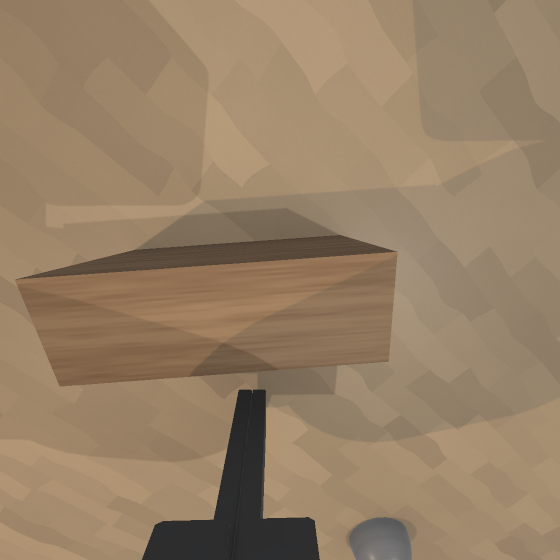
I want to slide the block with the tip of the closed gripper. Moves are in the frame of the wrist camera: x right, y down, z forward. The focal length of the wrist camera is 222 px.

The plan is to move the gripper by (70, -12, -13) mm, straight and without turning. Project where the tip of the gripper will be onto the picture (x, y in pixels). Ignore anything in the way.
(474, 394)

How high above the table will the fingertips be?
19 mm

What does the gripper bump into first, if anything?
Nothing

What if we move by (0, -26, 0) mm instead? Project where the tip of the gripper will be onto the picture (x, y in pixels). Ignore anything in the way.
(252, 340)
